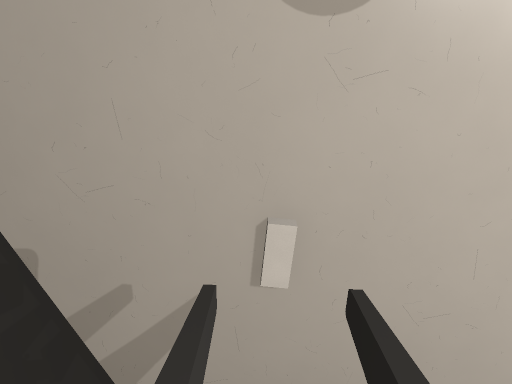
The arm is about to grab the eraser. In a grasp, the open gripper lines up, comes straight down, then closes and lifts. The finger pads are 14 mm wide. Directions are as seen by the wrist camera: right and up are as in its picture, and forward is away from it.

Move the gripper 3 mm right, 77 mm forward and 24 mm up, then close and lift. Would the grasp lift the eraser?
No

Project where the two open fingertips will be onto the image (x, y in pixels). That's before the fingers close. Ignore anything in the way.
(236, 219) and (315, 221)

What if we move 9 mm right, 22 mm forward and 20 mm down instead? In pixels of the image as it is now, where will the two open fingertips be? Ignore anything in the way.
(240, 321) and (350, 325)

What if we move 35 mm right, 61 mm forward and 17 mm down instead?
(287, 289) and (373, 291)
